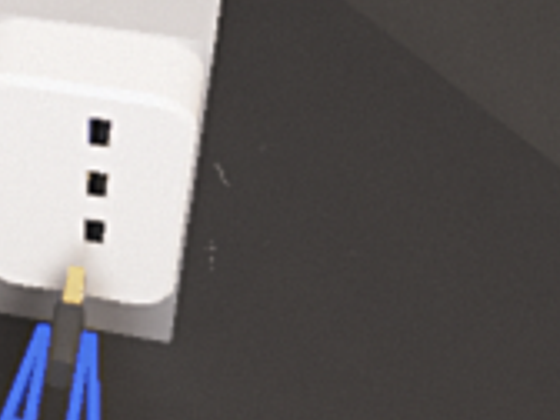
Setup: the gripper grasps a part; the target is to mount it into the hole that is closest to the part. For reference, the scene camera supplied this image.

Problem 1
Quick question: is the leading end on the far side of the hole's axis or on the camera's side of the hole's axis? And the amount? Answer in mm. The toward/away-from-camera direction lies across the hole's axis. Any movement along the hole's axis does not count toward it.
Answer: 2.0 mm to the far side

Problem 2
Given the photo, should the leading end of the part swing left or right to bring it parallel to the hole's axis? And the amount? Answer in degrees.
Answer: 0°

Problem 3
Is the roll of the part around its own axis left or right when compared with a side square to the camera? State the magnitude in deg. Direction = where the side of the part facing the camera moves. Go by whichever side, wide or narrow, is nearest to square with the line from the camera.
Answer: Can't tell exactly from this view: somewhere between 14° left and 21° right. I'd look again from closer, or from another side.

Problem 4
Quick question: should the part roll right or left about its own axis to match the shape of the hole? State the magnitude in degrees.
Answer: Can't tell exactly from this view: probably between 29° left and 7° right. A closer look or another angle would help.

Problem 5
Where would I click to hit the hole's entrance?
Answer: [94, 231]

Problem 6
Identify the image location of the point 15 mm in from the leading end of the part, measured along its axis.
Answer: [68, 325]

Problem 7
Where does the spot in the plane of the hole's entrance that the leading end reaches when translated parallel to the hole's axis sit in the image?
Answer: [84, 232]

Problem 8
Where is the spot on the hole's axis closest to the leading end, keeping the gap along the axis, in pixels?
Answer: [86, 274]

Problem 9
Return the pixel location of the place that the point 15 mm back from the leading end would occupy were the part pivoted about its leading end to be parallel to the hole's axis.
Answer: [68, 325]
